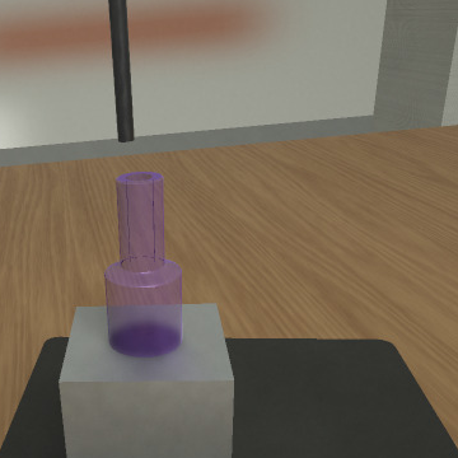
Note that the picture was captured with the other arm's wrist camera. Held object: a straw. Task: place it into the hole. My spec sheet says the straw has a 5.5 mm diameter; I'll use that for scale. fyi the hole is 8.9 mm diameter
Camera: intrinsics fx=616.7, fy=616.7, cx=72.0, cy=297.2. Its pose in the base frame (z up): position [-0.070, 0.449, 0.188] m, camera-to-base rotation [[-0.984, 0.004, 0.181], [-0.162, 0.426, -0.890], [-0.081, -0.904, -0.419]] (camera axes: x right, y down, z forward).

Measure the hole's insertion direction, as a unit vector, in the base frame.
[0.00, 0.00, -1.00]

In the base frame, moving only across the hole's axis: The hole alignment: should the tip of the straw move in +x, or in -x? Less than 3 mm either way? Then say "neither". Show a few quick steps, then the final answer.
Move right ≈ 3.9 mm, along [-1.00, -0.08, 0.00]
Move away from the camera ≈ -6.2 mm, along [0.08, -1.00, 0.00]
x: 3.9 × -1.0 + -6.2 × 0.08 = -4.4 mm
=> -x

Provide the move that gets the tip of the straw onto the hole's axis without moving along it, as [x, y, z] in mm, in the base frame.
[-4.4, 5.8, 0.0]

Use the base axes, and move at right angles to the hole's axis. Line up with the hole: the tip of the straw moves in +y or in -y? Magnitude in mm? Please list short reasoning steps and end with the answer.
Move right ≈ 3.9 mm, along [-1.00, -0.08, 0.00]
Move away from the camera ≈ -6.2 mm, along [0.08, -1.00, 0.00]
y: 3.9 × -0.08 + -6.2 × -1.0 = 5.9 mm
=> 5.9 mm +y

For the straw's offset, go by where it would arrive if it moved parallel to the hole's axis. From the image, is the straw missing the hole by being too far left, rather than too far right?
Yes

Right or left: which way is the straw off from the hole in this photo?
It's off to the left.

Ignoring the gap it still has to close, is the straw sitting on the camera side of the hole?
No

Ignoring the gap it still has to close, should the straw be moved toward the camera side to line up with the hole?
Yes

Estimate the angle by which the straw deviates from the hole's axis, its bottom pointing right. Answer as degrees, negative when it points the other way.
1
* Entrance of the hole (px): (139, 177)
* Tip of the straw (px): (126, 140)
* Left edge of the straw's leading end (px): (117, 141)
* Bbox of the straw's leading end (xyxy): [117, 138, 134, 142]
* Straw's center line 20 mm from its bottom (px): (122, 77)
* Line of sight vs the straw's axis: 78°
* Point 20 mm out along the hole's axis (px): (137, 115)
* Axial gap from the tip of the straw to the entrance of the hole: 11.1 mm
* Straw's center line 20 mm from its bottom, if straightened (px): (123, 77)
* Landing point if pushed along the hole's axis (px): (127, 173)
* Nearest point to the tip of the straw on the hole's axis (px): (138, 143)
